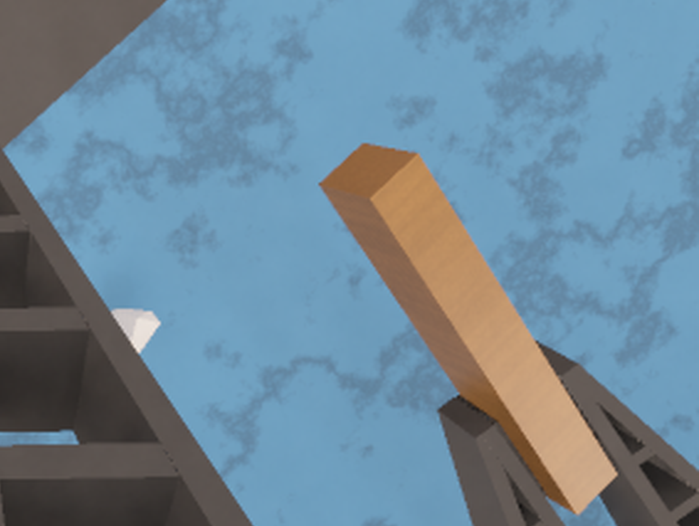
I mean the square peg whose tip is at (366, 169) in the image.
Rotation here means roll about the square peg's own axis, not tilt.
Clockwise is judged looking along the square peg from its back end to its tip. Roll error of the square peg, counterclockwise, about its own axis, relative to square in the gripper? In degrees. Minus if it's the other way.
-8.4
